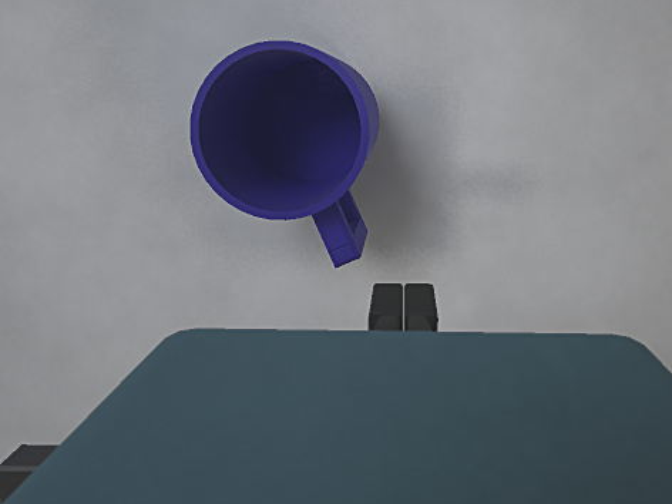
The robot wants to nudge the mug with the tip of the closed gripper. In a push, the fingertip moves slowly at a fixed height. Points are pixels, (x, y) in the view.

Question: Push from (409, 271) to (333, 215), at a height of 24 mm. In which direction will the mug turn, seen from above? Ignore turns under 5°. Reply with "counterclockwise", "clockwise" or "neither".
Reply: clockwise
